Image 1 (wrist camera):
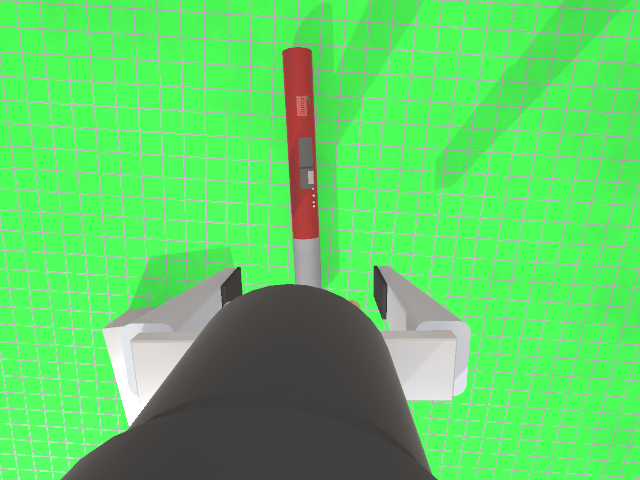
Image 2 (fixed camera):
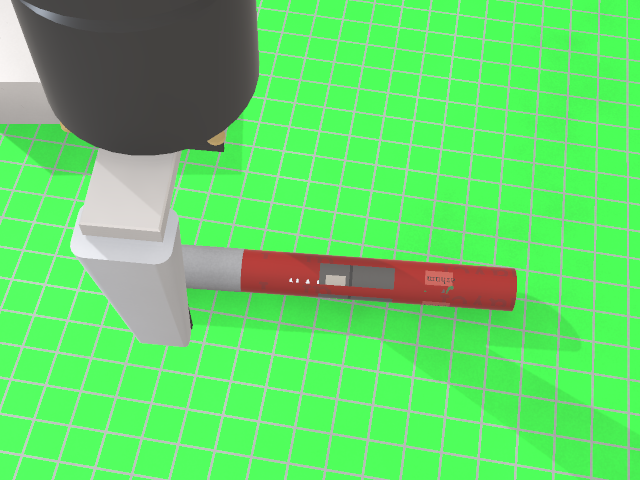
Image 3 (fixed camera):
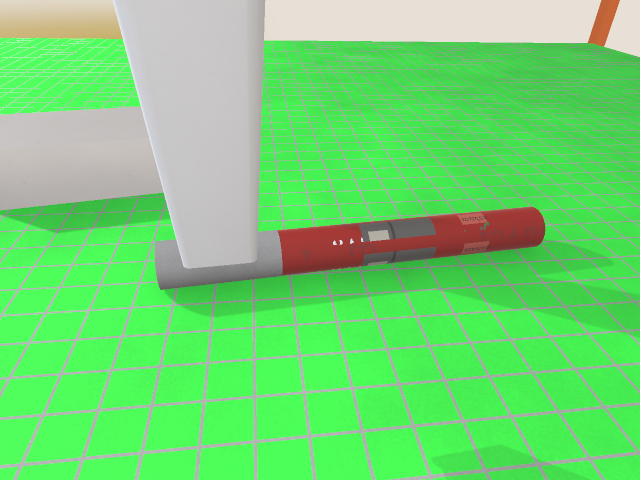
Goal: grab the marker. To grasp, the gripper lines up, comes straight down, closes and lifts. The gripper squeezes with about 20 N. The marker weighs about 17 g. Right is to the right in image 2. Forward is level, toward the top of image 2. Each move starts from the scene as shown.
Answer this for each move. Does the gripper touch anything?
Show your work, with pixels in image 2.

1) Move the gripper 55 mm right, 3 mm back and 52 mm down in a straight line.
Path of the gripper's tip: (185, 231) to (338, 307)
Height above the table: 36 mm to -16 mm
After 53 mm, a finger hits the table at (326, 208).
Answer: Yes.

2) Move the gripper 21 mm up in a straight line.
Path of the gripper's tip: (185, 231) to (178, 198)
Height above the table: 36 mm to 57 mm
Nothing is in the way.
Answer: No.

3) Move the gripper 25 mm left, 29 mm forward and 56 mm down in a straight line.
Path of the gripper's tip: (185, 231) to (144, 241)
Height above the table: 36 mm to -20 mm
After 44 mm, a finger hits the table at (192, 163).
Answer: Yes.
